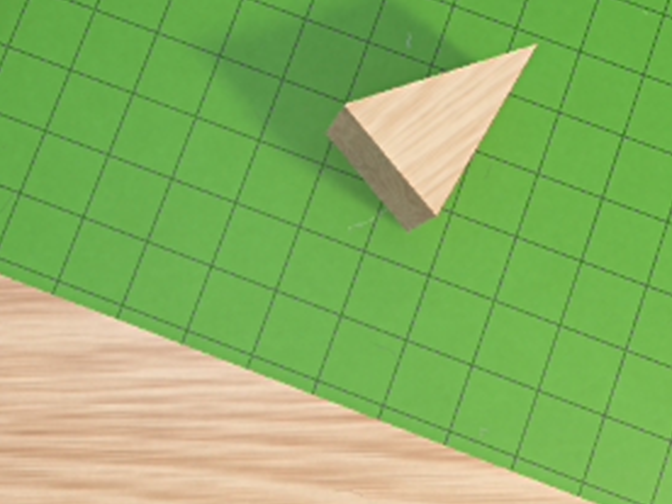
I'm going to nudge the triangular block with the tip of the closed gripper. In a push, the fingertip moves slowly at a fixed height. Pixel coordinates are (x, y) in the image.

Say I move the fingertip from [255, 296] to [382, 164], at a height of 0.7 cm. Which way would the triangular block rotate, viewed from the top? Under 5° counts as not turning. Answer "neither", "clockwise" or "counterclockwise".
neither
